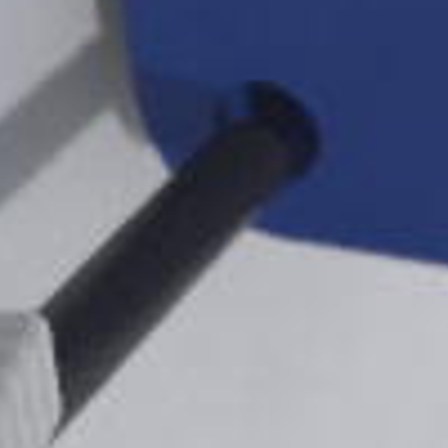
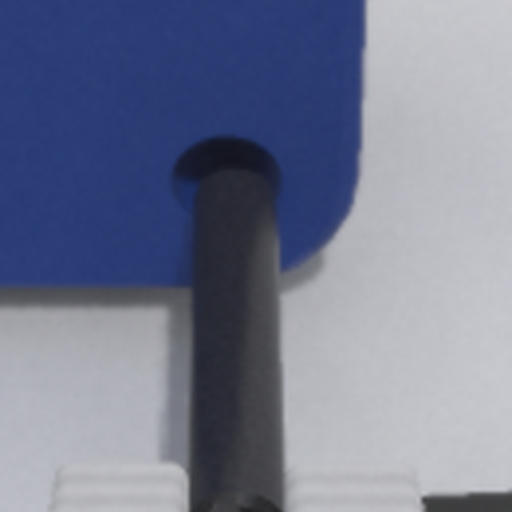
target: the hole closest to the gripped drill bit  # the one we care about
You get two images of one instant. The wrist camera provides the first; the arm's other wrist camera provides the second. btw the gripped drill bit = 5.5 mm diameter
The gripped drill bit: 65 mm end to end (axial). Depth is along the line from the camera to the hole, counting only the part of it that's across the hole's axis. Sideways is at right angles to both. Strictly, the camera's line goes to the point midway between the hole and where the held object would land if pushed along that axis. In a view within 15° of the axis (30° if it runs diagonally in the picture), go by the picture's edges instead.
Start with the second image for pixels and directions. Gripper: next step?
It's lined up and straight, so guide it straight in.
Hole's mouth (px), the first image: (266, 132)
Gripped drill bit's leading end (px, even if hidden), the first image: (253, 154)
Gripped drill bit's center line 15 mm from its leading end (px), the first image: (124, 291)
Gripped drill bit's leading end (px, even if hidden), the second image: (235, 197)
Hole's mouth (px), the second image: (226, 181)
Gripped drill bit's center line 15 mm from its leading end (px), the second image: (235, 354)
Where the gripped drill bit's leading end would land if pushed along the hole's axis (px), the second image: (235, 182)
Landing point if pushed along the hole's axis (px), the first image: (266, 140)
